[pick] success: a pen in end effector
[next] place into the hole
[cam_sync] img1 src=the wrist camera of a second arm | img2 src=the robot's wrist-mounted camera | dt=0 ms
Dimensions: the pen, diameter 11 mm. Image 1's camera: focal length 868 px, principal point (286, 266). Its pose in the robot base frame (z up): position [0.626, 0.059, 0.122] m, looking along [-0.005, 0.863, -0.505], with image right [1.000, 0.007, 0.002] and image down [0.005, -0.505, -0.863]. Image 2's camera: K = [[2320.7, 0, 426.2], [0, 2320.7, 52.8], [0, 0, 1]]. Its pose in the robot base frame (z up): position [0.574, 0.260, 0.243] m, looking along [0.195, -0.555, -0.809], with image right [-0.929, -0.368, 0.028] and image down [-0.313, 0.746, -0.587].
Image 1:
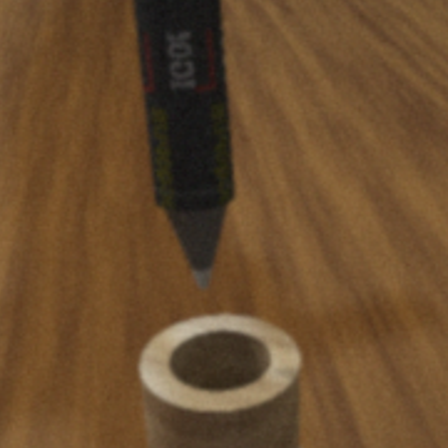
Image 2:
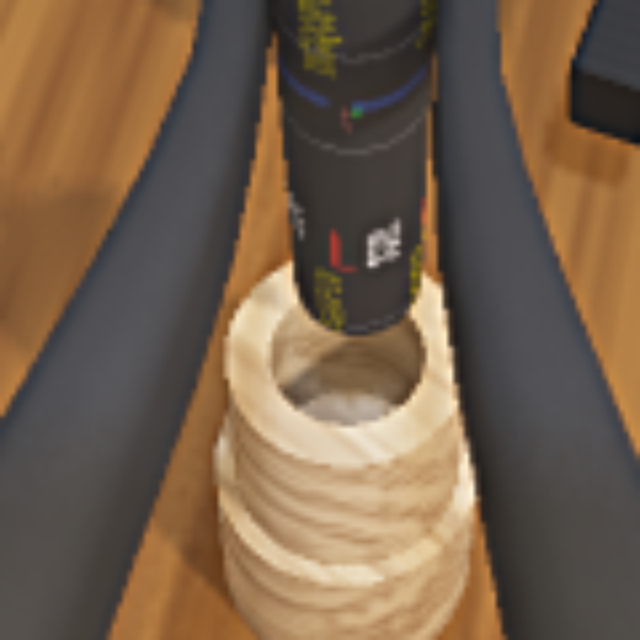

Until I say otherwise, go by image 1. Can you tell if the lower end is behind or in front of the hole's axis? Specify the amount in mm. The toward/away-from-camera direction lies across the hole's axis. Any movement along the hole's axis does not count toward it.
2.6 mm behind
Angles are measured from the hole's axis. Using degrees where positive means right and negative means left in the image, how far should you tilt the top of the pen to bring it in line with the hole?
2.1°
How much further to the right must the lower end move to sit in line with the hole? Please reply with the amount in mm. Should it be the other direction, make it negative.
1.8
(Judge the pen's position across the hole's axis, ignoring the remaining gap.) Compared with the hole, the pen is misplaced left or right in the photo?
Left
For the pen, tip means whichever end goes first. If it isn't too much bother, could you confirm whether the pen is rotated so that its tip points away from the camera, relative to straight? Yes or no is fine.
No
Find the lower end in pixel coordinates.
(203, 288)
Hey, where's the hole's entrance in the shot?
(220, 359)
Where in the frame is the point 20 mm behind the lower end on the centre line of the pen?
(191, 150)
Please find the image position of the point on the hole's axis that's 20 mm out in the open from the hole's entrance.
(214, 239)
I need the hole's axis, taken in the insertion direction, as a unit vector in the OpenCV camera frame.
[0.00, 0.86, 0.51]
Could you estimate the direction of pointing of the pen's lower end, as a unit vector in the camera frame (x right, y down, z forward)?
[0.05, 0.93, 0.36]
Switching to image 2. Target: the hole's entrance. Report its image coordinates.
(347, 355)
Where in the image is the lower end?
(358, 327)
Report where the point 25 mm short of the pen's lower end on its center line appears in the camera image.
(357, 223)
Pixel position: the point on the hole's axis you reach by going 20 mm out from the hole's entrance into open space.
(347, 246)
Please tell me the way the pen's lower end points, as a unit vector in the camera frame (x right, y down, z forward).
[-0.02, 0.45, 0.89]
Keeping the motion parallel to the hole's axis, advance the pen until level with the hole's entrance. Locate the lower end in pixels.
(358, 383)
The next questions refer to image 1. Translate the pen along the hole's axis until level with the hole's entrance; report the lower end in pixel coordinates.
(207, 349)
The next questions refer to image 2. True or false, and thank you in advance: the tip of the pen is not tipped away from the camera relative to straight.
False
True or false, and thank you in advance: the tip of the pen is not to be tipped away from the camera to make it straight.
True
